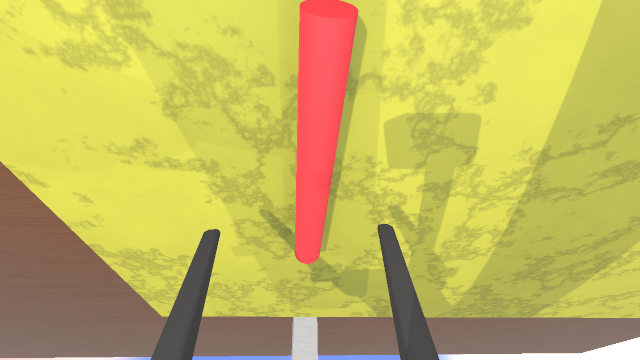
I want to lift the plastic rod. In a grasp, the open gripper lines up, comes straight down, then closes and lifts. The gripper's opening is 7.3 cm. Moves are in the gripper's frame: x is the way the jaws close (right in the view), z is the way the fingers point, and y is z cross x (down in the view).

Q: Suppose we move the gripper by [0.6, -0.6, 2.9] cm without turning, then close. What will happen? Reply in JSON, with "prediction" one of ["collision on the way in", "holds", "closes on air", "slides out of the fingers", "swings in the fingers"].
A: {"prediction": "holds"}

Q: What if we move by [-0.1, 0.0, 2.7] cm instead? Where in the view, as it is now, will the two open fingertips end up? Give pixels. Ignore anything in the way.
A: [229, 187] and [368, 183]
